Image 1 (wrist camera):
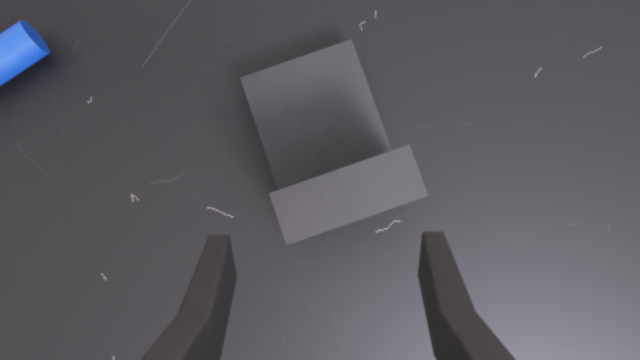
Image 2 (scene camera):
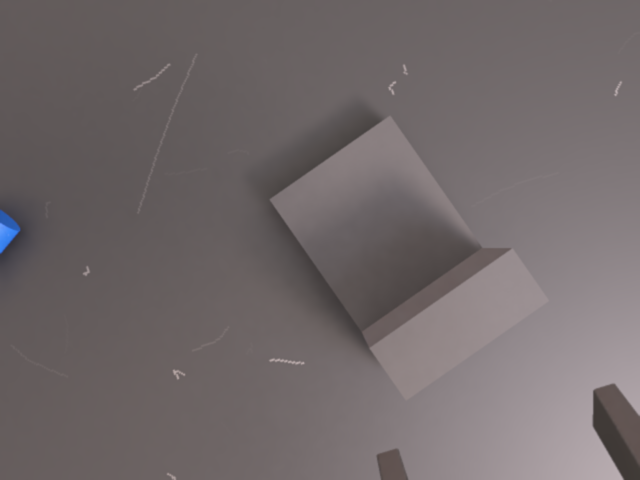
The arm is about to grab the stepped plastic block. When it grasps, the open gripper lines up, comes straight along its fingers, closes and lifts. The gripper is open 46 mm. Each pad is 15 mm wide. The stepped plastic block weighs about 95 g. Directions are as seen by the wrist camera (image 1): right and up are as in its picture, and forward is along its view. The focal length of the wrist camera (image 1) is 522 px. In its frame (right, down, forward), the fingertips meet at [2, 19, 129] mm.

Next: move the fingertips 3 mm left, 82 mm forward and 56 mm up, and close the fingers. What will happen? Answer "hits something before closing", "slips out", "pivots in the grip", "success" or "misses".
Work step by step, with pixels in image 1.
Open fingertips: [260, 90] and [373, 87]
Their height above the table: 39 mm
Way in: clear.
Between the pads: nothing. They close 4 mm to the side of it.
Answer: misses

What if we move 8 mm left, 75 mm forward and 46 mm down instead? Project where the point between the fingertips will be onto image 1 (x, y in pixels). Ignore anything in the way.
[304, 346]
